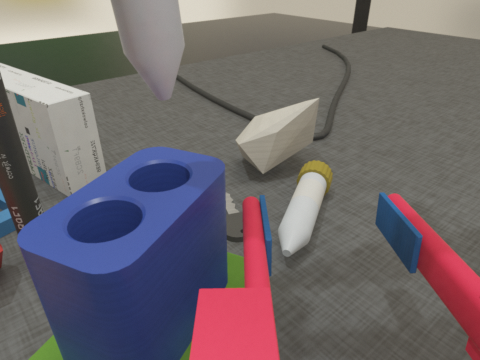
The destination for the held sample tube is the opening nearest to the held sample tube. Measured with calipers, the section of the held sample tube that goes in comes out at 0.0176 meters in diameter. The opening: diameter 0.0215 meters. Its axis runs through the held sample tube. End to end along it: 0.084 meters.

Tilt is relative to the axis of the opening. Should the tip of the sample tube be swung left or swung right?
It should be swung left.

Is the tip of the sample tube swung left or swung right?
It's swung right.

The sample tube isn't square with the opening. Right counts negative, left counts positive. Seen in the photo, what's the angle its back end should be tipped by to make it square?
-4.9°

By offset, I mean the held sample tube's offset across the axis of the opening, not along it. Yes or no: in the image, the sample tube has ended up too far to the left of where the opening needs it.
No

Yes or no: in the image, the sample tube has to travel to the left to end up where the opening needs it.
Yes

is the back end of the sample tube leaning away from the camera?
no

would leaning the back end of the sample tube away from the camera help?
yes

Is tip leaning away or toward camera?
away
